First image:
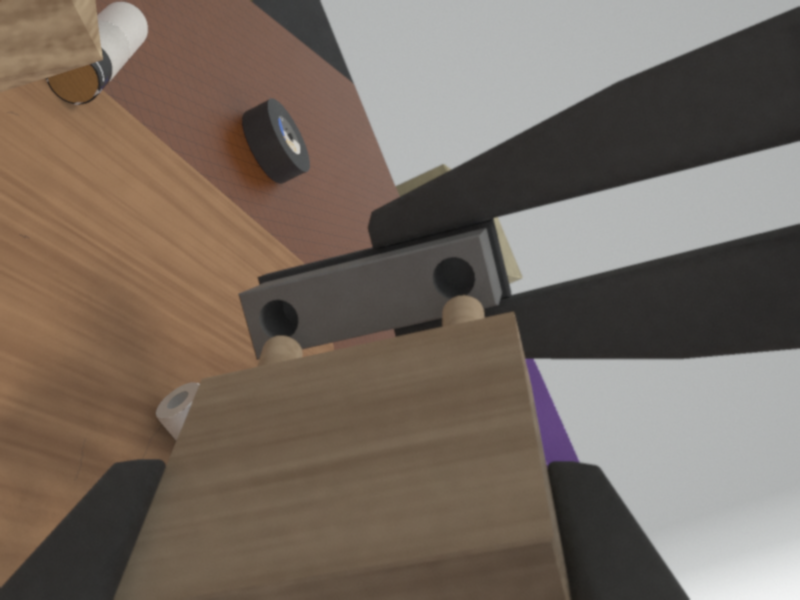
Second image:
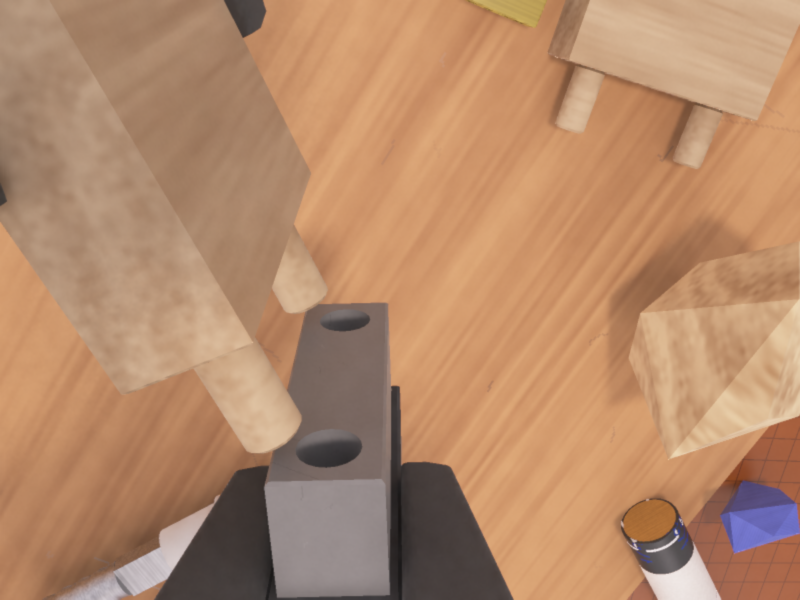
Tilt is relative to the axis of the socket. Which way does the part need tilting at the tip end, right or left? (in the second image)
Left
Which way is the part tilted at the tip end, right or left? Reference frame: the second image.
Right
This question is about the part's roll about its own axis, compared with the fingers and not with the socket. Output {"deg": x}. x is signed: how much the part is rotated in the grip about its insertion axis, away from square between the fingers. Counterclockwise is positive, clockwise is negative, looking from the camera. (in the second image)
{"deg": 15}
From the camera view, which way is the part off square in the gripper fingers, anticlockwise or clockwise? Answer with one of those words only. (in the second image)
anticlockwise
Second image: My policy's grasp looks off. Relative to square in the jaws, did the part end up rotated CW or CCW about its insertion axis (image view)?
CCW
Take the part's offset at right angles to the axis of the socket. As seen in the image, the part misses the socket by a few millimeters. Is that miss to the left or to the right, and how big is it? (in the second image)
To the left, 5.8 mm
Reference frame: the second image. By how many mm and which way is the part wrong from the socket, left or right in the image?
5.8 mm left
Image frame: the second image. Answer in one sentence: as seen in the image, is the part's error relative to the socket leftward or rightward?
Its error is leftward.
